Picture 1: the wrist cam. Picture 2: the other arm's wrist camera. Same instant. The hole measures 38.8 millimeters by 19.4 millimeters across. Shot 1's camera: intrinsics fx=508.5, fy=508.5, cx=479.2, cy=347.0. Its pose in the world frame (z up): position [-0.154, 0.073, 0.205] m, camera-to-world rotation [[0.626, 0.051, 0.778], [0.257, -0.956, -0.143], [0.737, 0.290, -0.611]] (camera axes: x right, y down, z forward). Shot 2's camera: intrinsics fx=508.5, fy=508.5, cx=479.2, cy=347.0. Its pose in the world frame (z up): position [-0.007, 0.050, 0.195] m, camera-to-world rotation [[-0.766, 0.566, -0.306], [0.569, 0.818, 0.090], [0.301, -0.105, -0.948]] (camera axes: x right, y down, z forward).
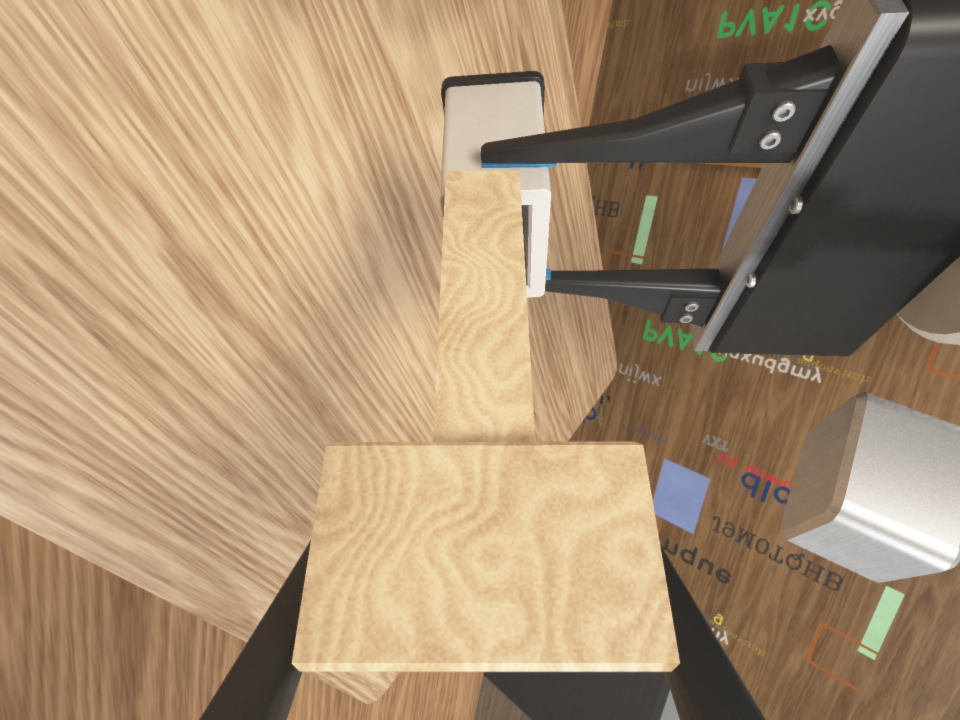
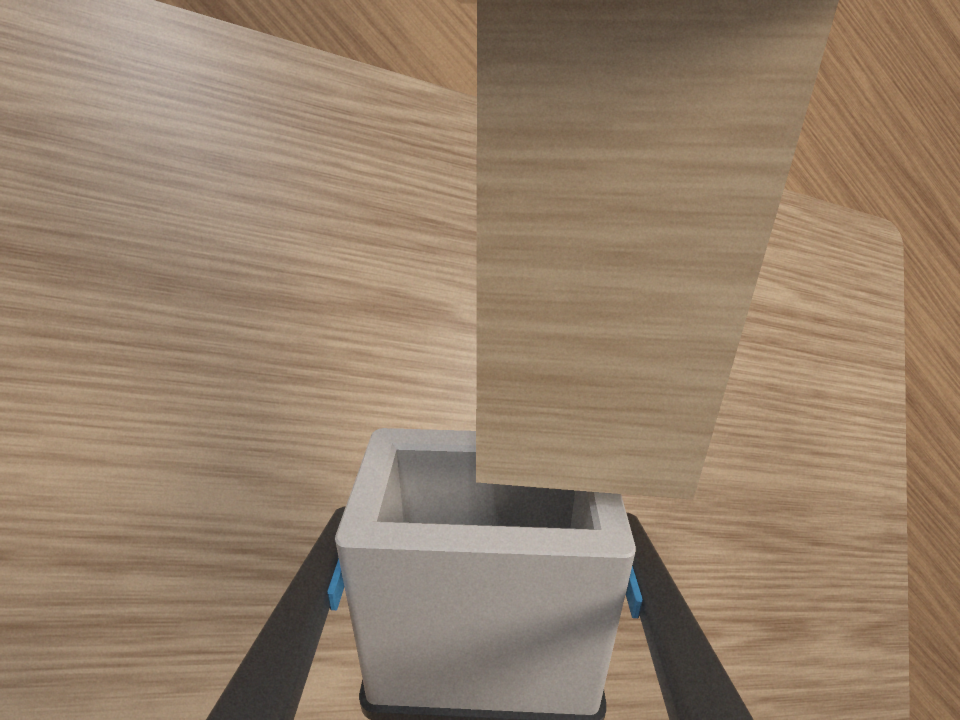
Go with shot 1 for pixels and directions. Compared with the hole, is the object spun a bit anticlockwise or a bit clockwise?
clockwise

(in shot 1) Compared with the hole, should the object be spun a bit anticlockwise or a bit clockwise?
anticlockwise

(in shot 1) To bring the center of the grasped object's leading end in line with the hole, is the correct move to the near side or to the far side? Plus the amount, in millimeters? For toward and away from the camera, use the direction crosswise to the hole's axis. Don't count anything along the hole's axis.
far side, 18 mm

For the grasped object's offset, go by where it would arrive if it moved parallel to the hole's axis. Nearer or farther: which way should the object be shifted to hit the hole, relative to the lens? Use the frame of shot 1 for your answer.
Farther

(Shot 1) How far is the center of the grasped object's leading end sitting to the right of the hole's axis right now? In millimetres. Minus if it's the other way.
-5
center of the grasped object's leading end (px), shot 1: [482, 223]
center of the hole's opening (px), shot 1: [498, 253]
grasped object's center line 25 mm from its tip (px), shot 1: [483, 293]
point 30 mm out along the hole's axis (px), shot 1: [500, 331]
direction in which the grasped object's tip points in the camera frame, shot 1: [0.00, -0.86, 0.50]
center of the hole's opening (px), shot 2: [486, 482]
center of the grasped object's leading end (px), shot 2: [579, 455]
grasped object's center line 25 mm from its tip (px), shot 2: [594, 343]
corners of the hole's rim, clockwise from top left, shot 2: [396, 446], [580, 451], [595, 525], [376, 517]
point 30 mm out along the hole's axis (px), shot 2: [488, 347]
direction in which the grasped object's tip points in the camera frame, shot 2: [0.00, 0.87, 0.49]
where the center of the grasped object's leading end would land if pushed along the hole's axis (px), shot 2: [577, 471]
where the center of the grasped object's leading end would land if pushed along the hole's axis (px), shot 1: [482, 213]
